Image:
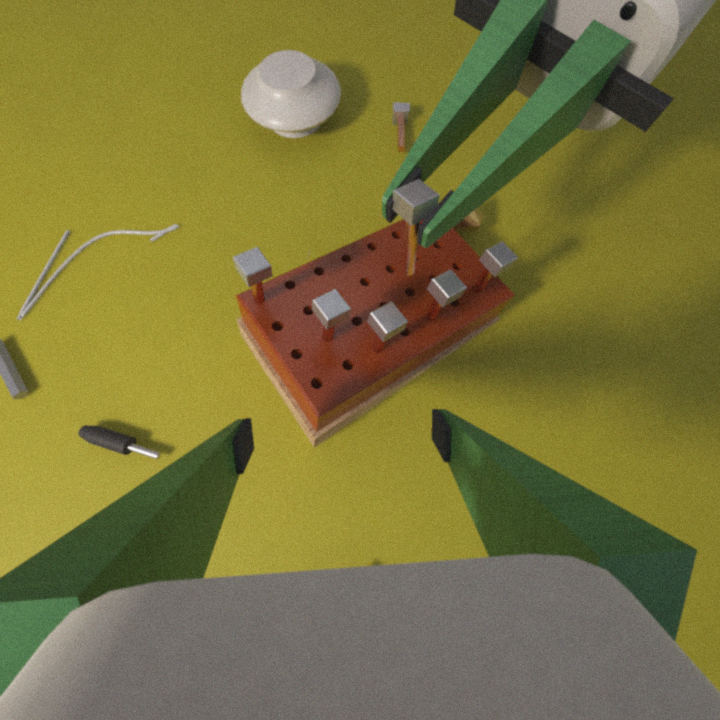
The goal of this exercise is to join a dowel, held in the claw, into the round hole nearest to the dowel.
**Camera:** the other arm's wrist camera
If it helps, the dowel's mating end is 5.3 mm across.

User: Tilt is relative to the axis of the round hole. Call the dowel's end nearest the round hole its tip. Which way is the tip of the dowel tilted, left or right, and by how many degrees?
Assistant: Right, 12 degrees

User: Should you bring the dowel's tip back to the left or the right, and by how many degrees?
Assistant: The left, 12°

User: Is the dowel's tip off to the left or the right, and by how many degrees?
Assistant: The right, 12°

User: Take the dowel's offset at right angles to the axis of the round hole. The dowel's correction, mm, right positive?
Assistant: -5 mm

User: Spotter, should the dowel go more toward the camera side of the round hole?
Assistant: No

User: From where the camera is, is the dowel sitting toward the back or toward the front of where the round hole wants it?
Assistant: front

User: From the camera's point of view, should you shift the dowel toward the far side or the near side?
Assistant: The far side

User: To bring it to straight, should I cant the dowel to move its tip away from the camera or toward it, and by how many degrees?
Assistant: Tip away from the camera, 4°

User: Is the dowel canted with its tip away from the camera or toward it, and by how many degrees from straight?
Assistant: Tip toward the camera, 4°

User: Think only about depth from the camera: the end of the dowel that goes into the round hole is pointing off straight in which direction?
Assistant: Toward the camera
